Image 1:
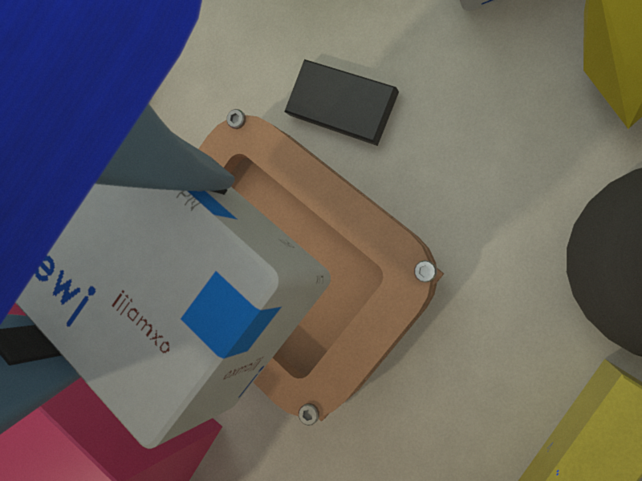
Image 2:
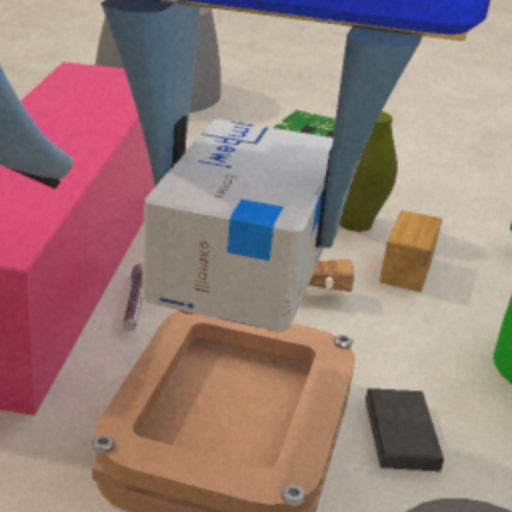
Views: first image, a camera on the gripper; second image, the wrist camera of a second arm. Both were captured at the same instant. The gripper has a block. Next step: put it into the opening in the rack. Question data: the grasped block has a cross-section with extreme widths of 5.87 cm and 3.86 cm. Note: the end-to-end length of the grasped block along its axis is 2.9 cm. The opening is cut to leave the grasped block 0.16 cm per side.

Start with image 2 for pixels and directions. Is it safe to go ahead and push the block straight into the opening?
Yes. It's lined up and straight, so guide it straight in.
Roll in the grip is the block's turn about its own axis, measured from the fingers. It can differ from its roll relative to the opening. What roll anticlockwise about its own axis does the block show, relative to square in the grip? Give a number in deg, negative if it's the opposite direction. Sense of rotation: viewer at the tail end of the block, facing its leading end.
0
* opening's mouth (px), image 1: (267, 262)
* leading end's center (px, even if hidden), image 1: (190, 260)
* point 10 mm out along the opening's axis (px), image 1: (253, 262)
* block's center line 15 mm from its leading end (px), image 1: (149, 258)
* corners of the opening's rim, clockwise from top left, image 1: (237, 148), (389, 274), (300, 384), (162, 252)
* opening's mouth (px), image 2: (230, 388)
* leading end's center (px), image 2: (242, 264)
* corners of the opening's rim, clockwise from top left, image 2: (195, 320), (318, 348), (273, 472), (128, 433)
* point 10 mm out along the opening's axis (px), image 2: (232, 361)
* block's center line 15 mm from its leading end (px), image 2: (247, 215)
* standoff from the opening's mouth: 43.0 mm
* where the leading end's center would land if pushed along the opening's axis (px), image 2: (230, 388)
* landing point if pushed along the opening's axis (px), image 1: (267, 262)
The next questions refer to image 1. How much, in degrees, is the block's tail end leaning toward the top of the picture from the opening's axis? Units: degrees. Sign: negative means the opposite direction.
0
